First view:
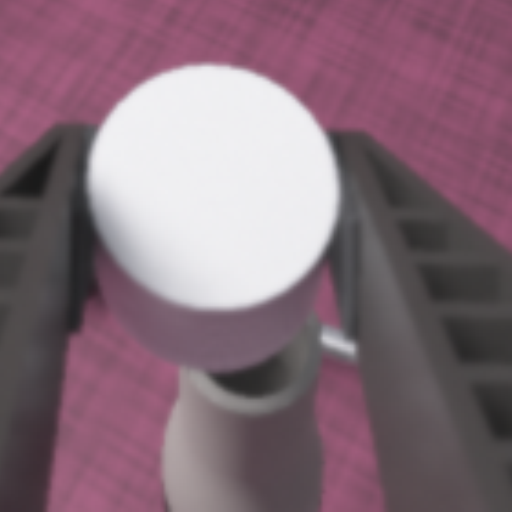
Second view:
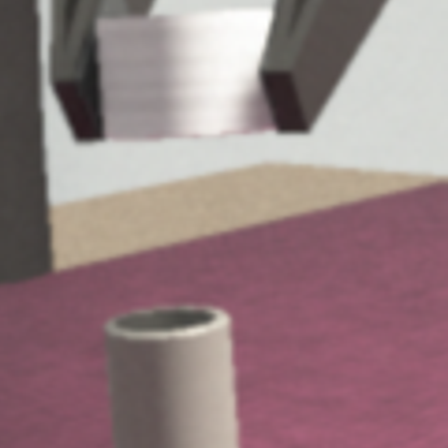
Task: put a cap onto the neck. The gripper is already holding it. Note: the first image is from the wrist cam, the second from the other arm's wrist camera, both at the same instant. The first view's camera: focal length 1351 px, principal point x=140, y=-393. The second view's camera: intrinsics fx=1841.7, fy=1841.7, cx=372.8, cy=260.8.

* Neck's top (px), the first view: x=250, y=334
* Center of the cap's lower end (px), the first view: x=208, y=249
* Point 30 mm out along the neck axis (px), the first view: x=258, y=194
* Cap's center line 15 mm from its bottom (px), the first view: x=212, y=179
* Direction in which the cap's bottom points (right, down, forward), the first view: [0.01, 0.75, 0.66]
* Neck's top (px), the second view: x=166, y=320
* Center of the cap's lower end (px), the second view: x=195, y=132
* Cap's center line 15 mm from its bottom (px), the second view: x=187, y=15
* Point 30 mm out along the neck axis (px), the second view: x=148, y=91
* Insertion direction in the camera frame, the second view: [0.05, 0.98, 0.19]
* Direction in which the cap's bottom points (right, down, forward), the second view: [0.05, 0.99, 0.13]
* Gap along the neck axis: 24.2 mm
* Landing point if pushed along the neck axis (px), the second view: x=208, y=315
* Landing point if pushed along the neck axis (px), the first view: x=207, y=358

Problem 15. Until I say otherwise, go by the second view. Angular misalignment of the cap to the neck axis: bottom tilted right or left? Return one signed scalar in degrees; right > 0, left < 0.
0

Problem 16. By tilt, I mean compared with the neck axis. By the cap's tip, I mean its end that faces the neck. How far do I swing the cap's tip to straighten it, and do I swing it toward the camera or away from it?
4°, away from the camera

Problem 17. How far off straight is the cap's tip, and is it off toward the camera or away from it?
4°, toward the camera

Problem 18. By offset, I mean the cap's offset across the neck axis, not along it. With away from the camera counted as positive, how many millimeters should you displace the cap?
-0.9 mm

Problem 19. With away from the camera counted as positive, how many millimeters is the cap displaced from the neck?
0.9 mm
